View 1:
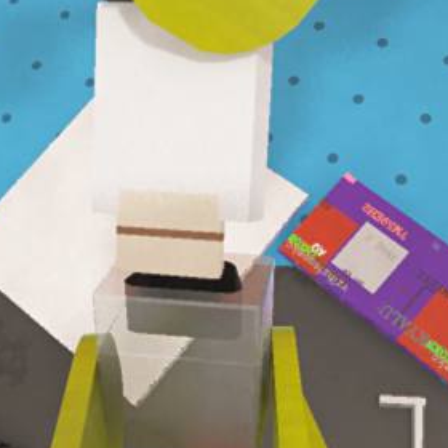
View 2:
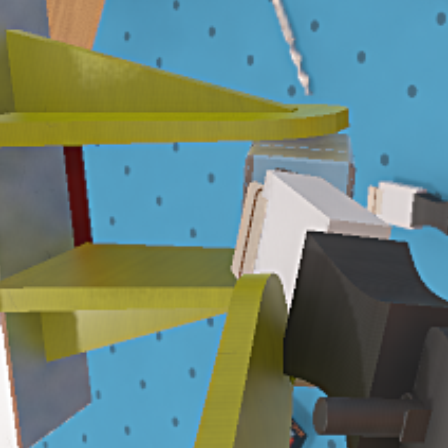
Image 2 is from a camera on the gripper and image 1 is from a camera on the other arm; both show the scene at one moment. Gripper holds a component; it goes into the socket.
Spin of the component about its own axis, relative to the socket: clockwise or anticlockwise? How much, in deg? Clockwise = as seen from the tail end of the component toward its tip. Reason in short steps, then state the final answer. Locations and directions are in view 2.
Across its tip, its midline runs from (256, 272) to (274, 186)
Matched to the socket, that would run from (262, 272) to (268, 186)
So it's rolled about 8° clockwise
=> 8° clockwise
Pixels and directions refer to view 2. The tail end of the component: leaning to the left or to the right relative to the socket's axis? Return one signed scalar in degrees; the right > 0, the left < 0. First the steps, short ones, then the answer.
Tip at (265, 229)
50 mm back along its center line: (410, 372)
If it were straight, that would be at (235, 378)
The difference has a component of 173.9 px to the right
At about 10.61 px/mm, that's 173.9 / 10.61 = 16.4 mm
Its tail end leans asin(16.4 / 50) = 19° that way, so its tip points to the left
=> 19
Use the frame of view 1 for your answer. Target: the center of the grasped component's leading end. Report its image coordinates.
(176, 271)
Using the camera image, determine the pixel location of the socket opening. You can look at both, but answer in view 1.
(187, 273)
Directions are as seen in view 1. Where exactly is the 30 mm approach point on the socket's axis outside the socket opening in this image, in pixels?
(182, 34)
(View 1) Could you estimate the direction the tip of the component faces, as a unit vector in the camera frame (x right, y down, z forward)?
[-0.05, 0.99, 0.12]
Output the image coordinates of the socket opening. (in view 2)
(295, 231)
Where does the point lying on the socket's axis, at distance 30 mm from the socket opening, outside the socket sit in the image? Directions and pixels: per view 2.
(289, 302)
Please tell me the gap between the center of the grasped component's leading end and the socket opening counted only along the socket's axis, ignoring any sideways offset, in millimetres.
2.3
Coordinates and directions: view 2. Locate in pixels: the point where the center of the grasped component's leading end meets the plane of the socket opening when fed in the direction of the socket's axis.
(266, 225)
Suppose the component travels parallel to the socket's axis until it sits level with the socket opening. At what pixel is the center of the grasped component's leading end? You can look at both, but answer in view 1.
(176, 287)
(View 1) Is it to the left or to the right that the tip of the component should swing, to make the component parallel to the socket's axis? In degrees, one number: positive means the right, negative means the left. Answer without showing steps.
4
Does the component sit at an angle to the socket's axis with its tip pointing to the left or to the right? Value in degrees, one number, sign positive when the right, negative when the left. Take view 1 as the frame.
-4
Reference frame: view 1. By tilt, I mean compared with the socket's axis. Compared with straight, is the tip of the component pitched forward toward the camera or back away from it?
The tip is pitched forward toward the camera.
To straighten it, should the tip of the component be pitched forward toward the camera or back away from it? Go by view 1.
The tip should be pitched back away from the camera.
